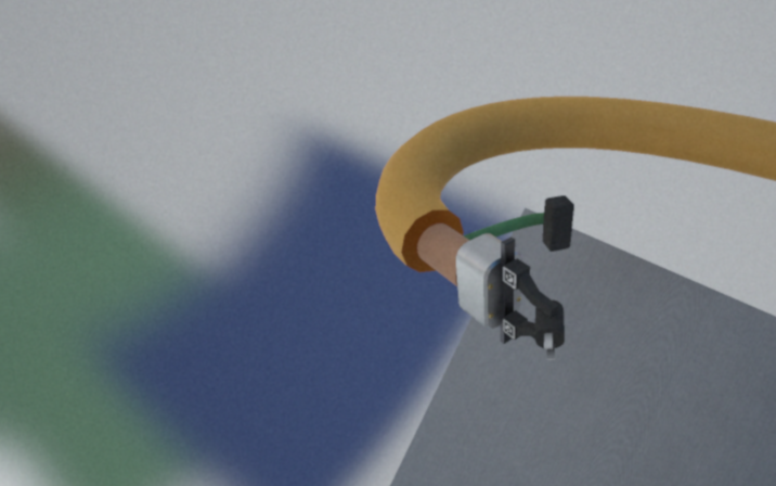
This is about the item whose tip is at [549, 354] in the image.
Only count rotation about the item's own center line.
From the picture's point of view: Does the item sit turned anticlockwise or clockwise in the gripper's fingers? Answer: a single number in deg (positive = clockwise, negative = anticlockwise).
-13
